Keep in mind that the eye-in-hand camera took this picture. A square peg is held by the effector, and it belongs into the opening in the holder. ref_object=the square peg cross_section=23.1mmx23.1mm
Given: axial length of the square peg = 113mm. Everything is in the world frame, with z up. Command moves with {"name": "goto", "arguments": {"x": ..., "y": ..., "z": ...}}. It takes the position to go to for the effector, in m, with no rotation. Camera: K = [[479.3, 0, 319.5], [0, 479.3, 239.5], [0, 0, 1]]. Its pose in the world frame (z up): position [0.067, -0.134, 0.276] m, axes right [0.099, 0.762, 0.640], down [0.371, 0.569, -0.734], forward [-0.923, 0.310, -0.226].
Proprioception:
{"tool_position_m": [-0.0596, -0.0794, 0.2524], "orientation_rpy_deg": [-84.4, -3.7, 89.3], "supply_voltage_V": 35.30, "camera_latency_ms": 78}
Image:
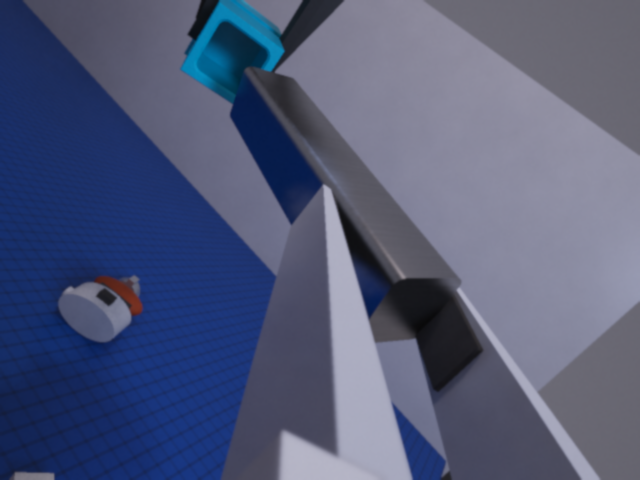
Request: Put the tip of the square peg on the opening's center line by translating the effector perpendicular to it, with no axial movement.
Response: {"name": "goto", "arguments": {"x": -0.0573, "y": -0.0952, "z": 0.2532}}
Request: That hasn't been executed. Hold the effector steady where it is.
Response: {"name": "goto", "arguments": {"x": -0.0596, "y": -0.0794, "z": 0.2524}}
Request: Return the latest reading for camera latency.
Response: 78 ms
